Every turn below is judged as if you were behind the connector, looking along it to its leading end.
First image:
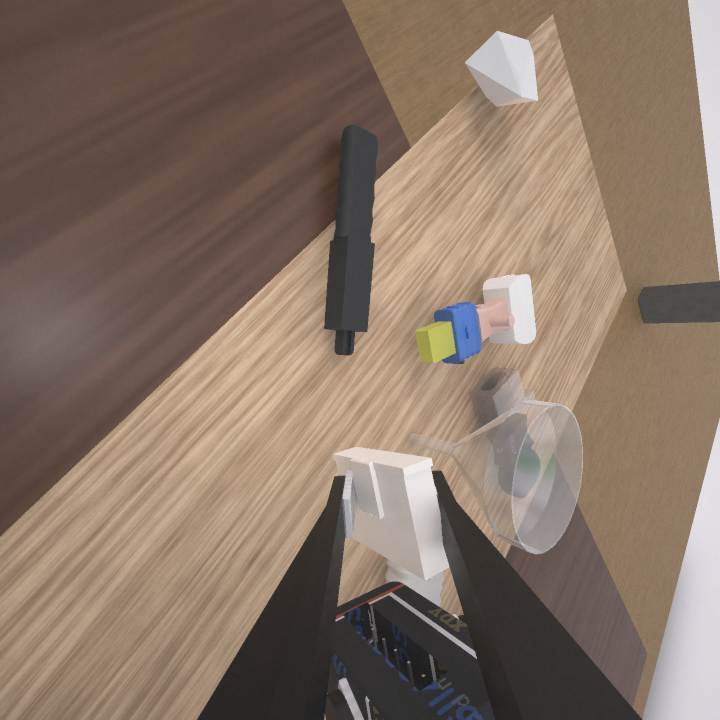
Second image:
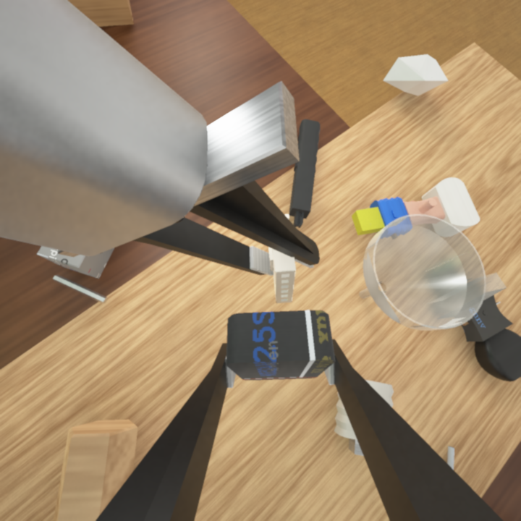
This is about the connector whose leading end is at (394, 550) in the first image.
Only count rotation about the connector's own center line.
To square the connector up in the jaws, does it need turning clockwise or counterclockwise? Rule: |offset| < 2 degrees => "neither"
Clockwise
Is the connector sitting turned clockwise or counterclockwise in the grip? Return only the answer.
Counterclockwise
